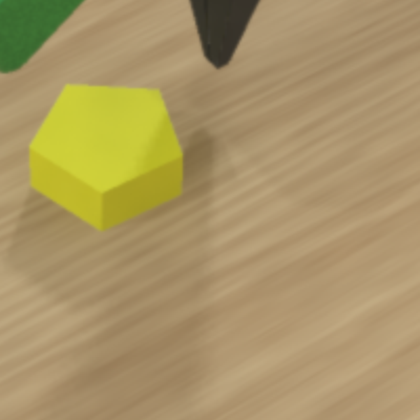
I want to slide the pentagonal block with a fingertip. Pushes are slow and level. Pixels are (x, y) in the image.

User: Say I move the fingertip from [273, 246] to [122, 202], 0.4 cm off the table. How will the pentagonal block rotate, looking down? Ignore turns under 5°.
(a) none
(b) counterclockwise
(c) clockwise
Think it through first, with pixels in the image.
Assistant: In the image, it goes mostly left.
The center of mass is at [107, 152]. Projected to the push's height, it's at [107, 160].
The push's line passes below the center of mass.
Pushing left, below the center of mass, turns it clockwise.
Answer: c
